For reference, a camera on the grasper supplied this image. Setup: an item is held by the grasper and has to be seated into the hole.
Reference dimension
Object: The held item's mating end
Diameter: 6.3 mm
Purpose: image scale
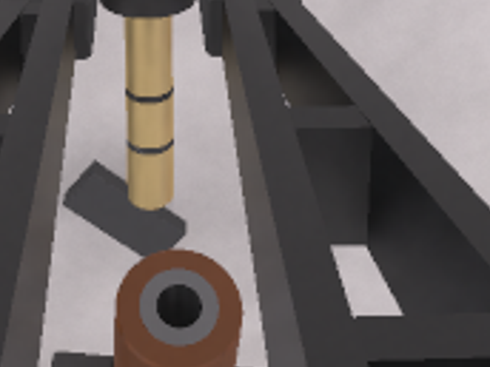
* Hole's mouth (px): [179, 306]
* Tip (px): [150, 200]
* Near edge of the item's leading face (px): [149, 210]
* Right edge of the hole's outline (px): [201, 307]
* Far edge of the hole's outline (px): [180, 284]
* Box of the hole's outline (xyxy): [156, 284, 201, 328]
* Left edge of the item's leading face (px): [134, 199]
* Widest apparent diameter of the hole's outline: 46 px
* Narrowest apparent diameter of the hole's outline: 43 px
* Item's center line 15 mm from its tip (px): [149, 101]

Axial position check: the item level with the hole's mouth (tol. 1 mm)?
No
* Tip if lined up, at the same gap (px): [187, 208]
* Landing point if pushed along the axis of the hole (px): [145, 297]

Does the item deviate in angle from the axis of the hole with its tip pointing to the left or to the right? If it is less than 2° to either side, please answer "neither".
Right

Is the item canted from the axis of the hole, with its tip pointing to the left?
No

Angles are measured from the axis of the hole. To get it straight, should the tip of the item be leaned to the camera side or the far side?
Lean it 19° to the far side.

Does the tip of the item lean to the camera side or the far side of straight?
It leans to the camera side, by 19°.

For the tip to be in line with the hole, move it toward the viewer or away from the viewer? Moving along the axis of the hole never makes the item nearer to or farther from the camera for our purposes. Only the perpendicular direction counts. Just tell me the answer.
Toward

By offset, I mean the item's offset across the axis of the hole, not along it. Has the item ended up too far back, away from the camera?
Yes
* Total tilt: 19°
